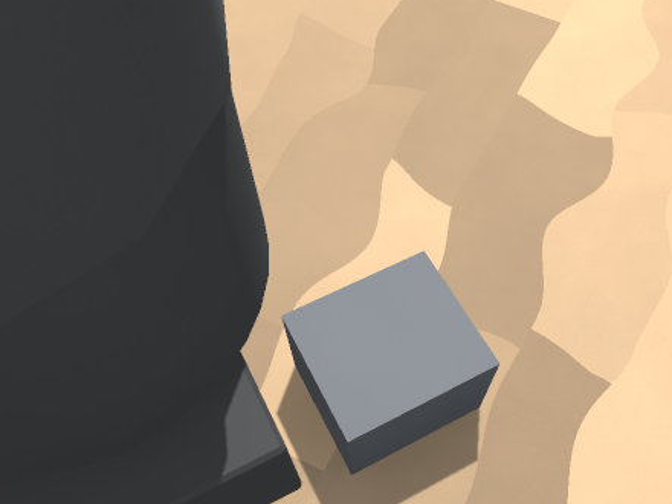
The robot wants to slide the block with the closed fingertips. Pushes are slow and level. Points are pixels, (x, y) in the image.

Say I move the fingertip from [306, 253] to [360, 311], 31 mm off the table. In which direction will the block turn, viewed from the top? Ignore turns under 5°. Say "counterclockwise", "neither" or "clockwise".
neither
